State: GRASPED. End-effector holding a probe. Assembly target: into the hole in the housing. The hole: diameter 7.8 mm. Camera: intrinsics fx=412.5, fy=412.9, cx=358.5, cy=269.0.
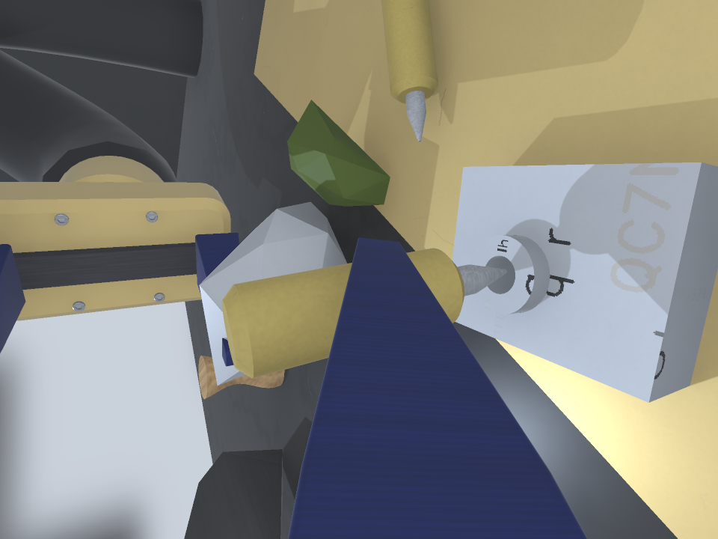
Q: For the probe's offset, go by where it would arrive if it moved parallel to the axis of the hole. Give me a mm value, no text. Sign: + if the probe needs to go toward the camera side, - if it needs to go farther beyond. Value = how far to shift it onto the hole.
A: -1.9
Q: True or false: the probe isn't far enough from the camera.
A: True
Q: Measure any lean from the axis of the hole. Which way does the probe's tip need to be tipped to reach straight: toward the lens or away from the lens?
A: Away from the lens, by 9°.
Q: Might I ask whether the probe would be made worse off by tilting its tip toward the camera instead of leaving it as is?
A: Yes
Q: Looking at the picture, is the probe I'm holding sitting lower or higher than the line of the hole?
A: higher
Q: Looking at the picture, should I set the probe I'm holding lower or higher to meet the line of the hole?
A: lower
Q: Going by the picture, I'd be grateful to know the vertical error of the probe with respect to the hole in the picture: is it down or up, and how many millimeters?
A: Up, 0.6 mm
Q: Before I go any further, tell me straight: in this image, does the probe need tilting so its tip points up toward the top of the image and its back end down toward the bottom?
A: No
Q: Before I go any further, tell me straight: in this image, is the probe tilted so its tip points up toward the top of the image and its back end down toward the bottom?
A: Yes
